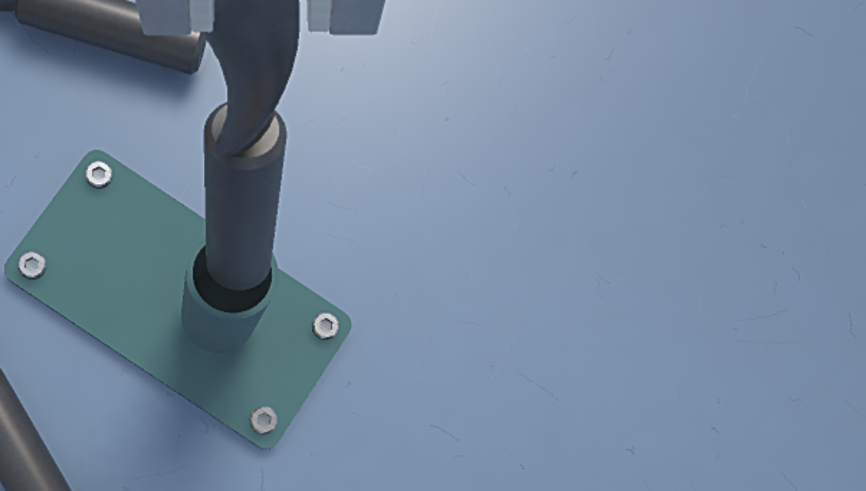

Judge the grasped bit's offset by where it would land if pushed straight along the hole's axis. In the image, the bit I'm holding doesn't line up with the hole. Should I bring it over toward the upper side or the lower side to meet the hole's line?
lower

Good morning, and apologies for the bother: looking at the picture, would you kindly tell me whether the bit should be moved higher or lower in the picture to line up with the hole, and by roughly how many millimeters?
Lower, by 1.7 mm

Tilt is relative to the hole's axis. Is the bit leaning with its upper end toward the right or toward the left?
Its upper end is leaning toward the left.

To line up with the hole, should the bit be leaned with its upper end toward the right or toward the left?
Its upper end should be leaned toward the right.

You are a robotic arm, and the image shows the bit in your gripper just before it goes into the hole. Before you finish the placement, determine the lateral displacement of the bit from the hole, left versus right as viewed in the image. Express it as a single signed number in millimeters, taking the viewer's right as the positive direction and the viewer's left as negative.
+1.0 mm

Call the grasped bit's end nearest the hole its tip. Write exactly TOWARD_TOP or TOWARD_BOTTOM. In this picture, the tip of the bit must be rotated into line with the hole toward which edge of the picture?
TOWARD_TOP

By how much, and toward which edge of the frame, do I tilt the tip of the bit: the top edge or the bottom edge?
11.9° toward the top edge
